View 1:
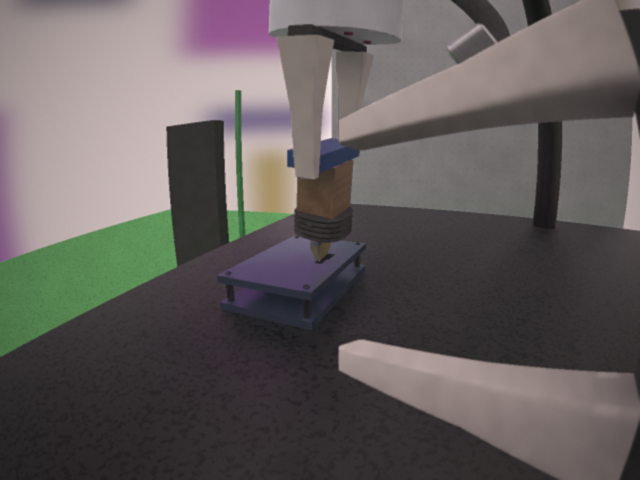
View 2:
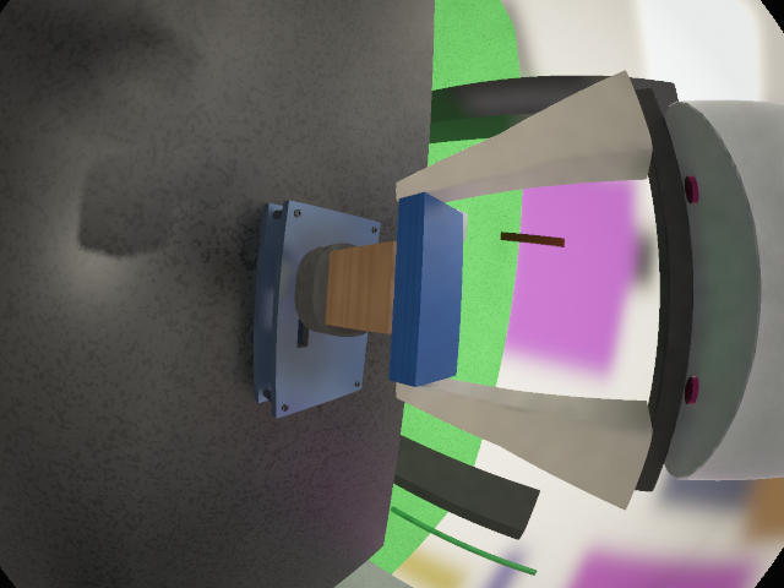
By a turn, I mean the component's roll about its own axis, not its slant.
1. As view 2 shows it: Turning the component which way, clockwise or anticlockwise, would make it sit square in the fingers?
Anticlockwise

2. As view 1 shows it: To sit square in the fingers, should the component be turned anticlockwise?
Yes

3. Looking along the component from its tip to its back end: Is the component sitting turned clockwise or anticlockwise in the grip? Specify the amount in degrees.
Anticlockwise, 5°

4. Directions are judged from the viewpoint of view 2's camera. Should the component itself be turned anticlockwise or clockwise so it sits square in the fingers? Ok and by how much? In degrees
Anticlockwise, 5°
